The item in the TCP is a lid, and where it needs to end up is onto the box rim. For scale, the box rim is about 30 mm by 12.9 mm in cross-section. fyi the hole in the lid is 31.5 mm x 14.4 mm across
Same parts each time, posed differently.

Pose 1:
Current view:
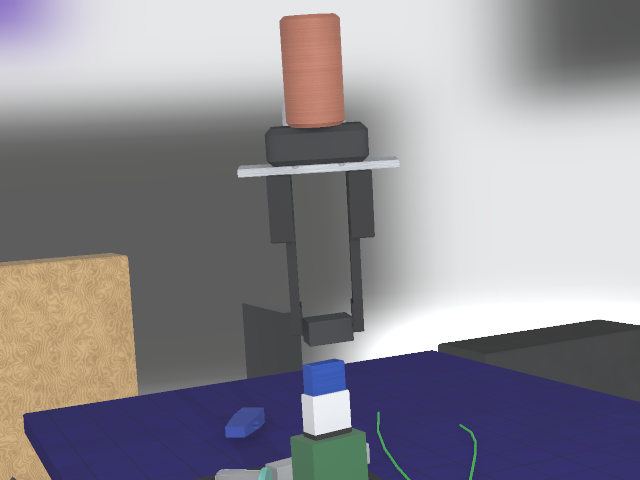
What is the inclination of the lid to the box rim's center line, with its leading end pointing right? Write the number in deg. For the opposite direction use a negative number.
0

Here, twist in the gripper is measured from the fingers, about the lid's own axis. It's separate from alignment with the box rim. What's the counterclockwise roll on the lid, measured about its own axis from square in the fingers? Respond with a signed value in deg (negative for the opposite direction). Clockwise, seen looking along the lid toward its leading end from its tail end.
16

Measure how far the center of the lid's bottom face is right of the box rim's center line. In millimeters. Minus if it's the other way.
5.1

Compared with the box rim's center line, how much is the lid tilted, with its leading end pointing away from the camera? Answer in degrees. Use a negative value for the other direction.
6

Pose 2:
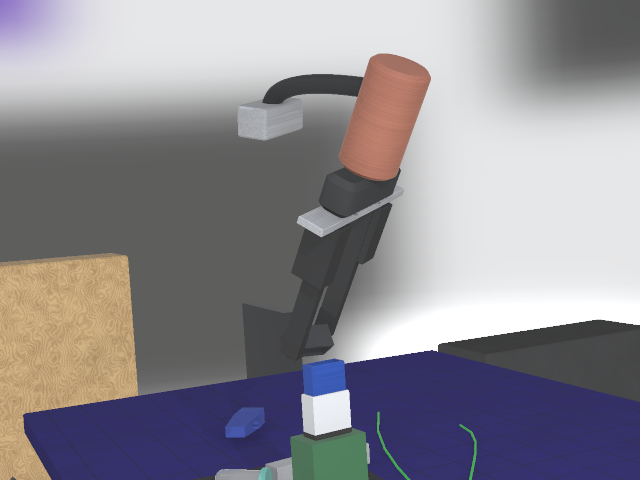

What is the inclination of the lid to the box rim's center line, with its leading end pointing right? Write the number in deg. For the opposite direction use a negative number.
13

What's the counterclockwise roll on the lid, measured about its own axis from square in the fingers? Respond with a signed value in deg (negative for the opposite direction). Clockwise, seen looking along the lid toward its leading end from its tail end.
-14

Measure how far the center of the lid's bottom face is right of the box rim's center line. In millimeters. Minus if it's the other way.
-9.6

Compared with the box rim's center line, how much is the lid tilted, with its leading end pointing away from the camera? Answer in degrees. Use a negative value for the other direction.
-29

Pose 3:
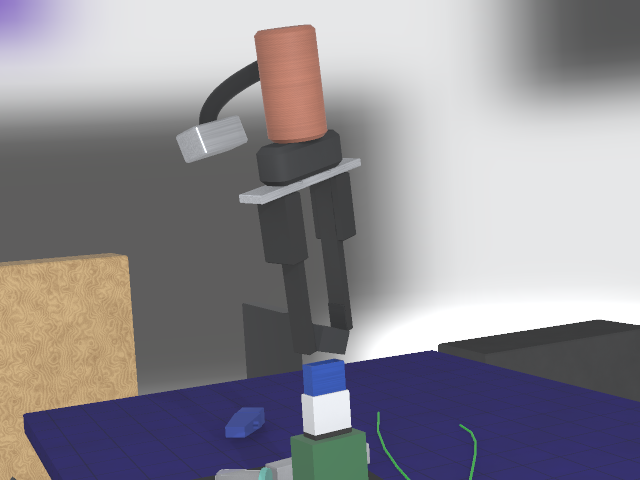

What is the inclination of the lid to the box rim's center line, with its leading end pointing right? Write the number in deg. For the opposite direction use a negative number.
-16

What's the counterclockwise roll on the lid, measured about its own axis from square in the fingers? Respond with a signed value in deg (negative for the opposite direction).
-2

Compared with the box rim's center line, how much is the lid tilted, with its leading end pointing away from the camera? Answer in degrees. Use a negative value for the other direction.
-7

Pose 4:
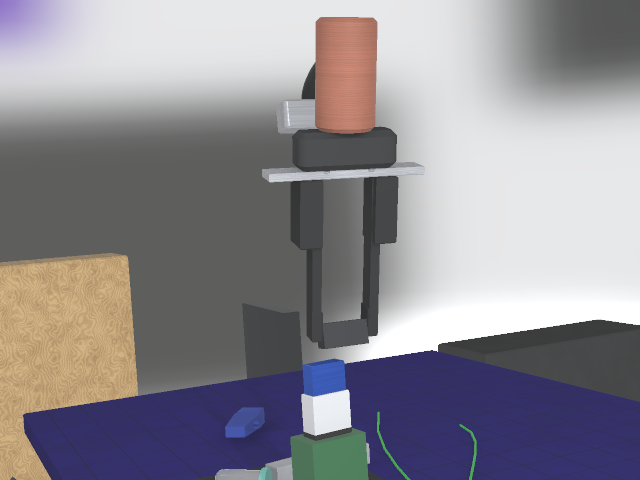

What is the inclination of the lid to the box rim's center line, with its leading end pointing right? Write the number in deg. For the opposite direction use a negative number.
3

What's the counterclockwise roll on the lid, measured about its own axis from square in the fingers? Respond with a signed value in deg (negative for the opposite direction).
0

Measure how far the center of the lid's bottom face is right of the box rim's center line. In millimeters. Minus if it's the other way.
16.4

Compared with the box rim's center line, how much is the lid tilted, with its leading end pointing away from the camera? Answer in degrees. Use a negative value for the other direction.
-7

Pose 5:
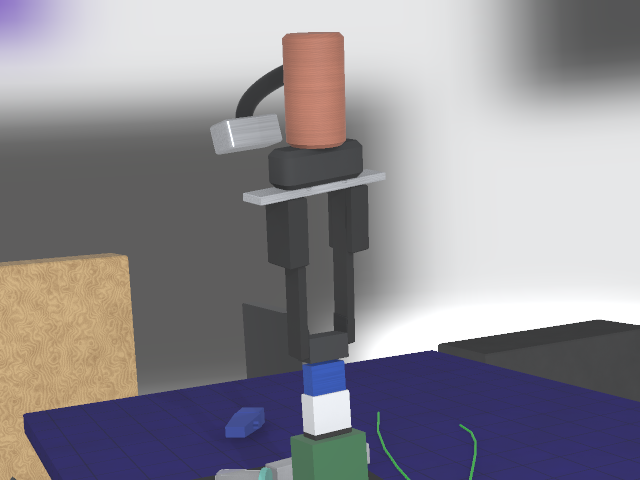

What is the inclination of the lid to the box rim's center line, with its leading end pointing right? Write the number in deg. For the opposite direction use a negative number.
0

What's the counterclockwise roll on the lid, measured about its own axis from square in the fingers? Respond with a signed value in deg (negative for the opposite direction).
-6

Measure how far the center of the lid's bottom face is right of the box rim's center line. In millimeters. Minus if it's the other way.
0.2

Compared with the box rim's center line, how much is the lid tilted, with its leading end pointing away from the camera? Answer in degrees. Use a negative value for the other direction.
0

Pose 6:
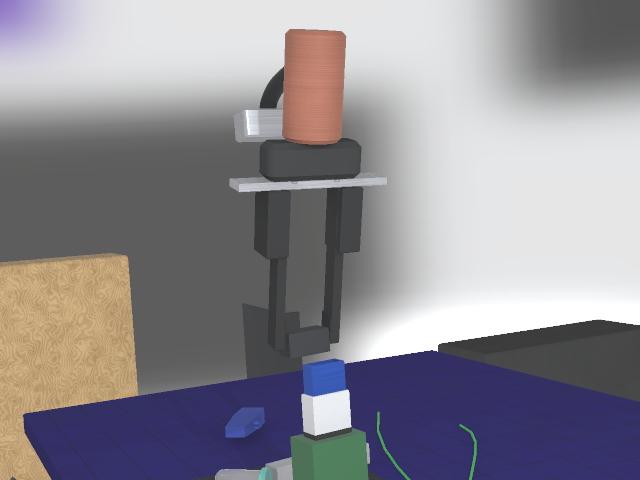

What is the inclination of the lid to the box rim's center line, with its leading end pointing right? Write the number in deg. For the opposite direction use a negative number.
1

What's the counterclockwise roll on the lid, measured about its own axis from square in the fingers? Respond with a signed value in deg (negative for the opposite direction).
6

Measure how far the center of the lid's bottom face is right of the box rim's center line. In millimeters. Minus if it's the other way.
-13.8

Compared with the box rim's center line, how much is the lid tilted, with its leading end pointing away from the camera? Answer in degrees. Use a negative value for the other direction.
1

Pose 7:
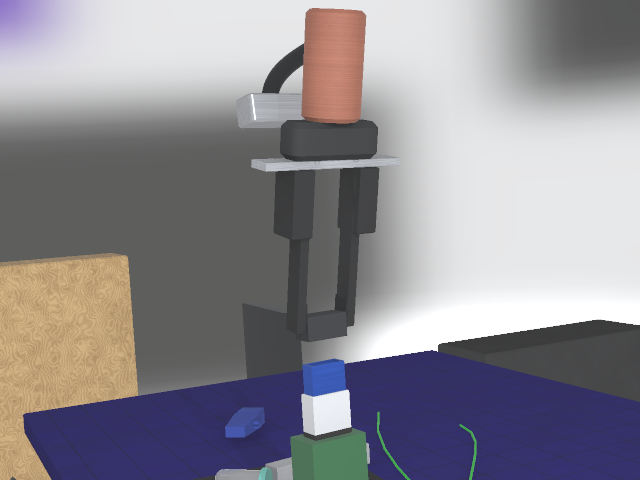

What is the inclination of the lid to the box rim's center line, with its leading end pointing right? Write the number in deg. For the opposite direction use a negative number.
0

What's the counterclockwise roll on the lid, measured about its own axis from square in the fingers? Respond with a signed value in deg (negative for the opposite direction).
0

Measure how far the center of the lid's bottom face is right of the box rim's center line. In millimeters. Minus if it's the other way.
0.0

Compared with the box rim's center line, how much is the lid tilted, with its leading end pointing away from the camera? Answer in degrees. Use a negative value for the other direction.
0

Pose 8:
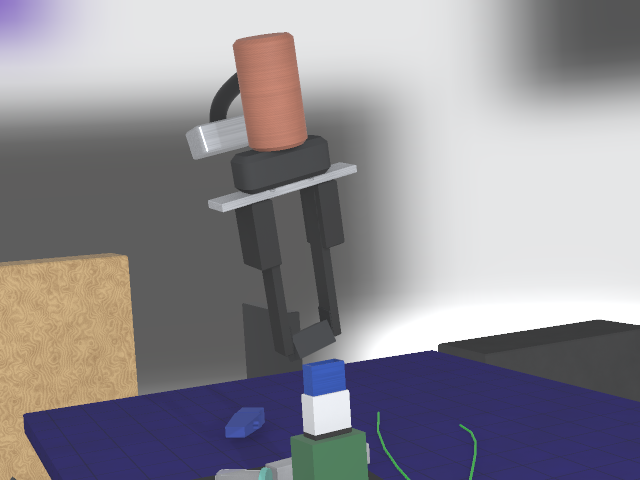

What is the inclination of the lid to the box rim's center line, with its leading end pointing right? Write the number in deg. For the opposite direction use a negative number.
20

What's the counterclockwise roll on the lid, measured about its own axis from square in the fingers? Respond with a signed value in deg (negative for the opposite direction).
1

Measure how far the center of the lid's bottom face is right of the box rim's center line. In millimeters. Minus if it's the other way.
-7.2

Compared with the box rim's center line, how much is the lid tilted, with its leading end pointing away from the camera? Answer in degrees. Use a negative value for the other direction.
-5
